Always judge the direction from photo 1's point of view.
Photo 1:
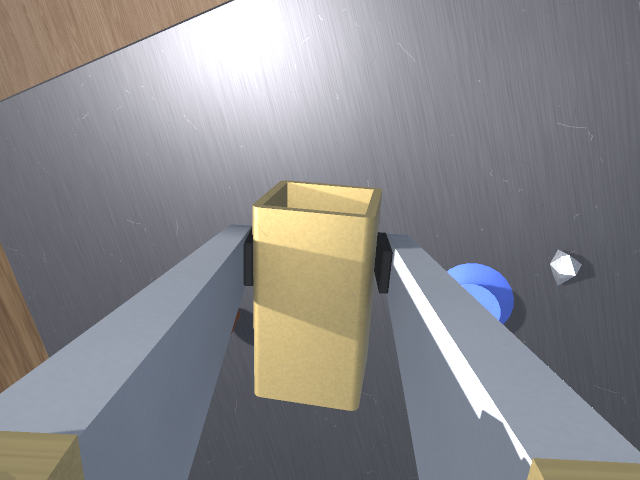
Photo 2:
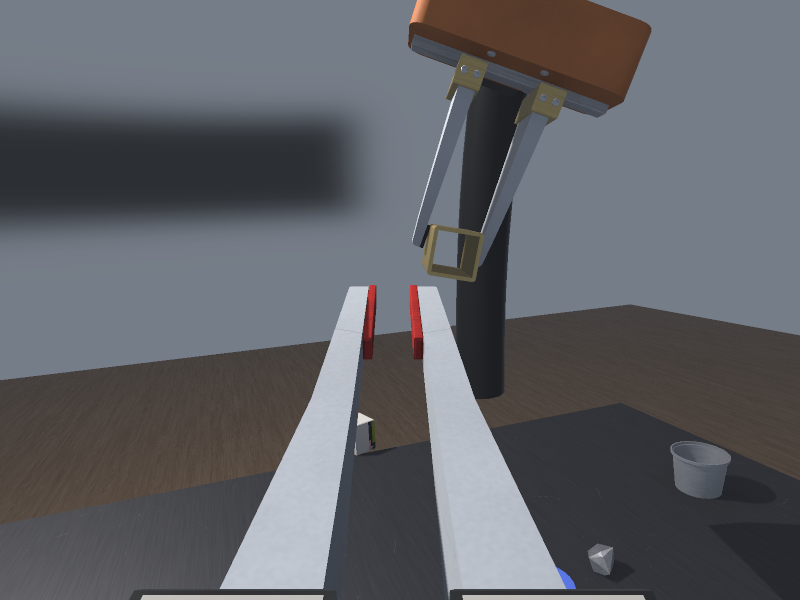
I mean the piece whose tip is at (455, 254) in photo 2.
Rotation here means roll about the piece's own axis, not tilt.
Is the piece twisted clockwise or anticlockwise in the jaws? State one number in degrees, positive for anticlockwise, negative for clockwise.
-10
